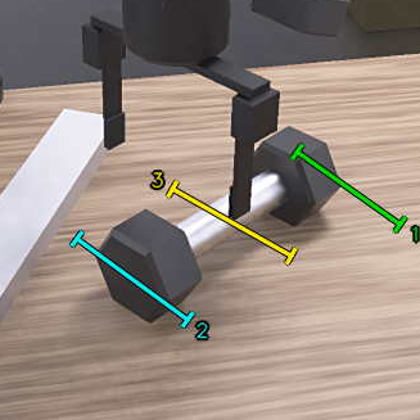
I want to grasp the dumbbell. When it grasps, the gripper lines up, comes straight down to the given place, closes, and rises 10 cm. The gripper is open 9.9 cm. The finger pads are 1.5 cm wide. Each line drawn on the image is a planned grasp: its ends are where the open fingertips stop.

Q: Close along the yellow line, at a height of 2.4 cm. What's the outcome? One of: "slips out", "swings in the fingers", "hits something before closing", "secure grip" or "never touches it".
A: secure grip
